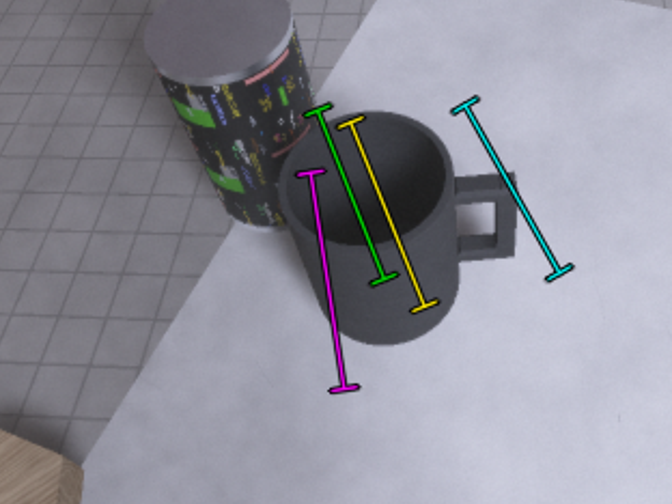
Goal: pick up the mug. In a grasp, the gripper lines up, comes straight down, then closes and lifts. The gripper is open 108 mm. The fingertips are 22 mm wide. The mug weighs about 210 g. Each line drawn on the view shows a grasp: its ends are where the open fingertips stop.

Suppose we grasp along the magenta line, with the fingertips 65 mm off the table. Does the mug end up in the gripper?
No
